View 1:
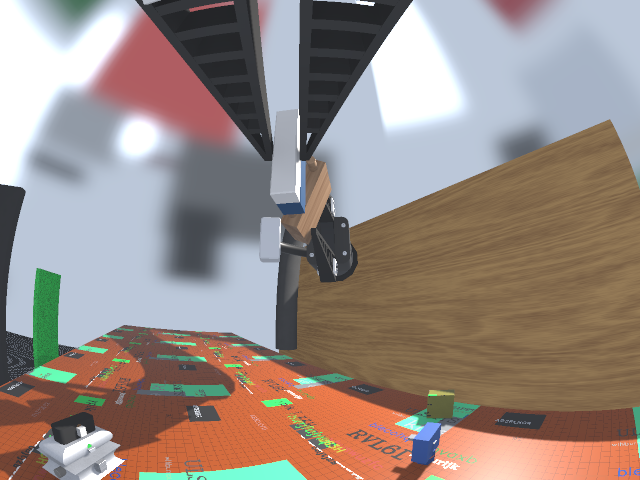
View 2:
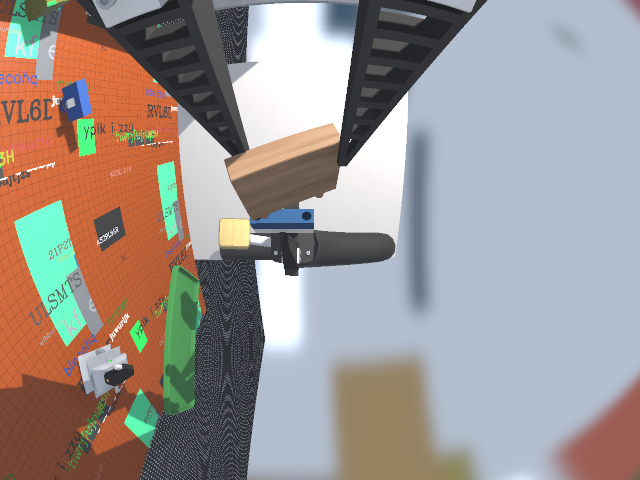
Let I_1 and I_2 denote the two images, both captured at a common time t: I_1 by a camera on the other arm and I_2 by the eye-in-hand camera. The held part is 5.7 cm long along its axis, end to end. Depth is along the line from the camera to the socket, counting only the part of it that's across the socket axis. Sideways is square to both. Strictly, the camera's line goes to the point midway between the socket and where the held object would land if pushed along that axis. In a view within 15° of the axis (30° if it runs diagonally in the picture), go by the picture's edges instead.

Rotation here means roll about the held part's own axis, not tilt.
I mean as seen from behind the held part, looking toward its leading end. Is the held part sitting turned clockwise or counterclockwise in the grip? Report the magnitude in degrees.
22.8 degrees counterclockwise
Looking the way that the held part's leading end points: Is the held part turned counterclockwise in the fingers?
Yes
